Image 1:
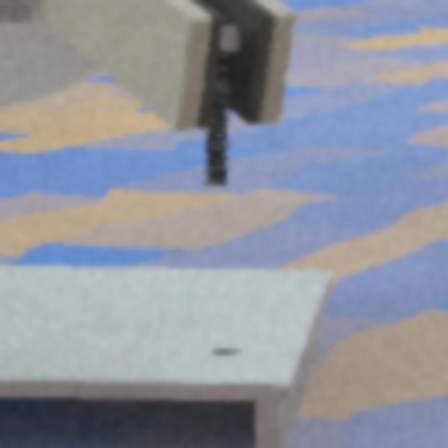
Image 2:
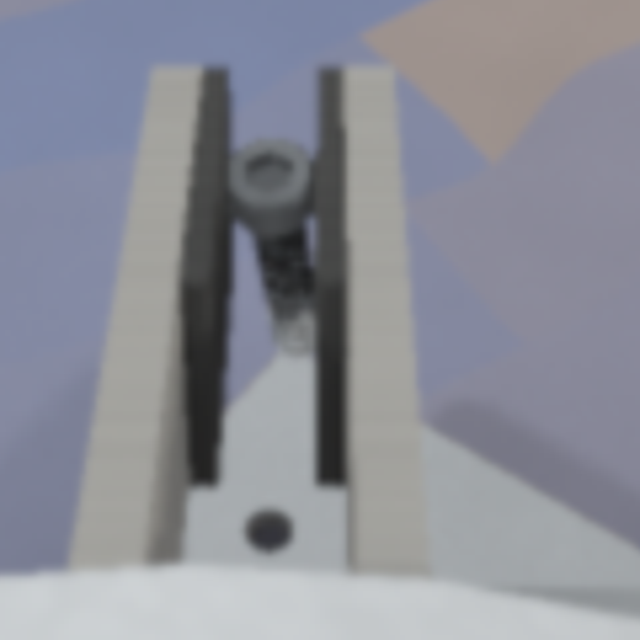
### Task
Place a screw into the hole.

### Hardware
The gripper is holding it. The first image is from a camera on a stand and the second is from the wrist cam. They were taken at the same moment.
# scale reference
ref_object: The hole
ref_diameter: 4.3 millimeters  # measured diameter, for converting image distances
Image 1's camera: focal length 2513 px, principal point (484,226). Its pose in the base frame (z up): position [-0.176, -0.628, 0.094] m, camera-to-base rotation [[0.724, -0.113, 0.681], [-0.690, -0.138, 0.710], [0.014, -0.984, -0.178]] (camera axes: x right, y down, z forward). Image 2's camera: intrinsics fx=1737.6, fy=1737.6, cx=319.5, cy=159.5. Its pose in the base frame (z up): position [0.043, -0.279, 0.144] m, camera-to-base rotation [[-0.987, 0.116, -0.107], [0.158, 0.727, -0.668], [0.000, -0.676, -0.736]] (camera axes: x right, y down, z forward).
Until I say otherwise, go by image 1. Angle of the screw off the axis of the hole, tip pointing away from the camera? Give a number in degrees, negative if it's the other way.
-8.4
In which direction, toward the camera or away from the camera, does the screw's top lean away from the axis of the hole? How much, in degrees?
8.4 degrees away
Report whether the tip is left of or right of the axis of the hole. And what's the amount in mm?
1.1 mm left
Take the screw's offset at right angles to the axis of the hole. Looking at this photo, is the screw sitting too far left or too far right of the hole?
It's sitting too far left.
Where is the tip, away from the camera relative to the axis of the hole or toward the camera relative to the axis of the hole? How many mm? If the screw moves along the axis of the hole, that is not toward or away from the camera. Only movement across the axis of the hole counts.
3.6 mm toward
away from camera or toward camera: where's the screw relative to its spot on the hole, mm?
toward camera, 3.6 mm
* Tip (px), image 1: (216,187)
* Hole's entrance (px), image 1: (225,351)
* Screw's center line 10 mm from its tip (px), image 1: (217,114)
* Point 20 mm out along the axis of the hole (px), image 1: (224,210)
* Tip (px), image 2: (299,337)
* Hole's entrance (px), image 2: (269,530)
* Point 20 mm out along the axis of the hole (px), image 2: (263,395)
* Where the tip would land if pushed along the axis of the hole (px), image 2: (301,504)
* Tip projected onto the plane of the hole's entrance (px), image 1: (217,357)
